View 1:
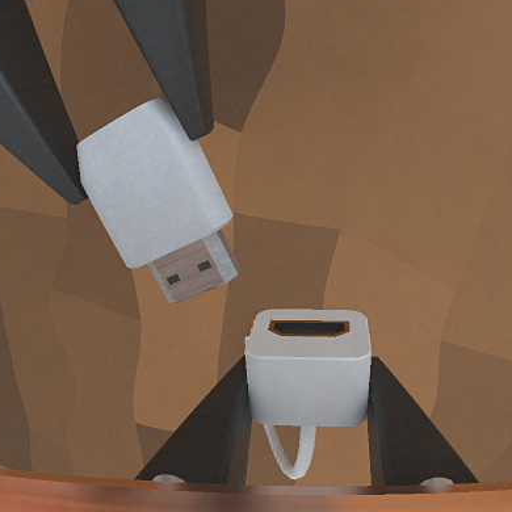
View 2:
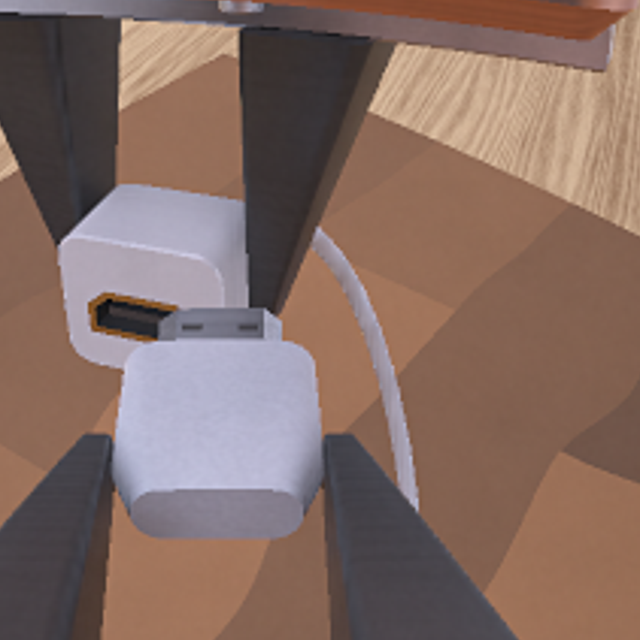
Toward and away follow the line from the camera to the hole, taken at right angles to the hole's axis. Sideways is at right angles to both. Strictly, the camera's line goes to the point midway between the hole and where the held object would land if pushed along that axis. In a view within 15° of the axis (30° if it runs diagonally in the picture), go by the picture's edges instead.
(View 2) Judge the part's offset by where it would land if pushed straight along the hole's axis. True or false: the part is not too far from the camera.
True
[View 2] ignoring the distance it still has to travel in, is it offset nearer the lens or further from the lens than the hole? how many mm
nearer the lens, 20 mm
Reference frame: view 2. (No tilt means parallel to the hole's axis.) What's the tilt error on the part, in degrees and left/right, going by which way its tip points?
17° left
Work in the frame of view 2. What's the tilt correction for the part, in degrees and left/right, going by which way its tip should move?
17° right
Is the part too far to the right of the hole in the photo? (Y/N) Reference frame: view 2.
Y
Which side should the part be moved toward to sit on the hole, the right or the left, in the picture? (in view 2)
left
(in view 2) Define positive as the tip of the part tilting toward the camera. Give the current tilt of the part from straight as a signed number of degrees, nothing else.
-13
